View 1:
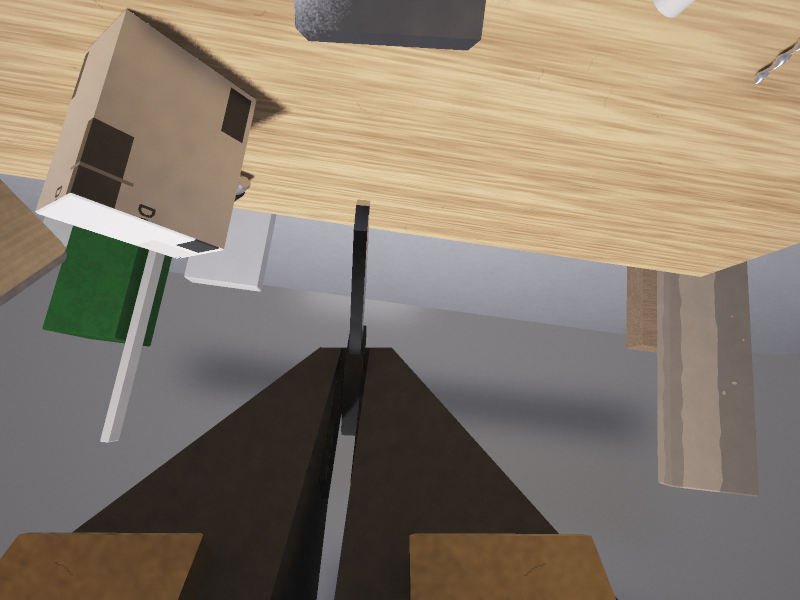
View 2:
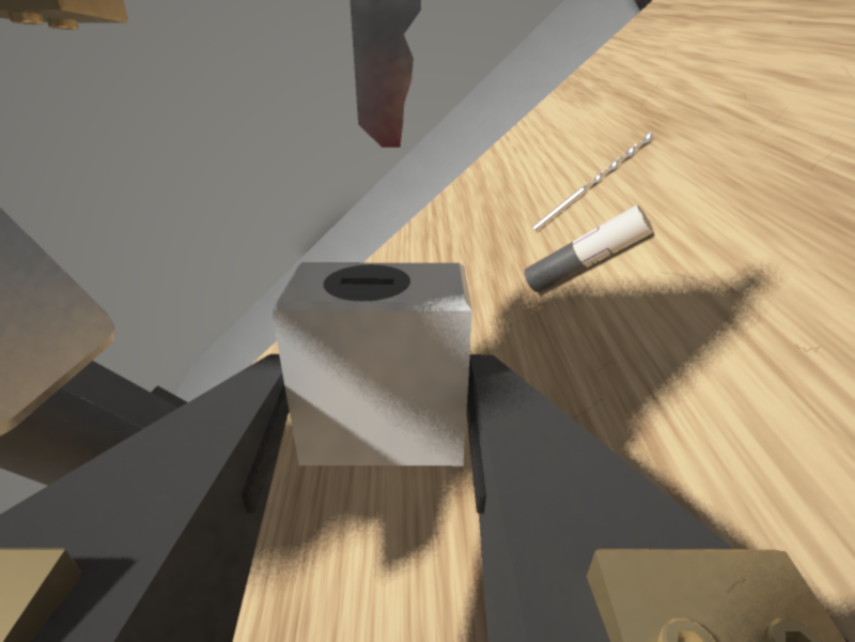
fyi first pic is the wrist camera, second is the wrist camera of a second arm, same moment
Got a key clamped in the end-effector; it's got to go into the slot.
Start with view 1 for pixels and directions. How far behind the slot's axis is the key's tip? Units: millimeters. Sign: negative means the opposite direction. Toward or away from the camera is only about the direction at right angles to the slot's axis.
5.0

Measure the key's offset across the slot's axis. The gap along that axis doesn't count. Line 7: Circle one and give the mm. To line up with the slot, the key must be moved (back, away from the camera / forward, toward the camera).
Forward, toward the camera, 5.0 mm

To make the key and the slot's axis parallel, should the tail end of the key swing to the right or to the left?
right

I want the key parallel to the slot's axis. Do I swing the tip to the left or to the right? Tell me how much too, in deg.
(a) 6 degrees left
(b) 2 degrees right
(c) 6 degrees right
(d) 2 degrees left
d
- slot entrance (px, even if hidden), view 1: (384, 42)
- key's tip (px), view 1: (363, 202)
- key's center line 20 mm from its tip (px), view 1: (358, 308)
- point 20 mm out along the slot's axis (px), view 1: (379, 198)
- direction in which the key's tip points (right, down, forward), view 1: [0.09, -0.85, -0.51]
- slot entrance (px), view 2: (367, 281)
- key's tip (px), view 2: (391, 145)
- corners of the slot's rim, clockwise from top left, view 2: (341, 278), (394, 278), (393, 284), (339, 284)
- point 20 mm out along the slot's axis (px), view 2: (359, 159)
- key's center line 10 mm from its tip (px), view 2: (388, 66)
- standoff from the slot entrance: 22.4 mm
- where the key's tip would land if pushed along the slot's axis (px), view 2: (395, 288)
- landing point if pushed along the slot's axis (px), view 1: (364, 40)
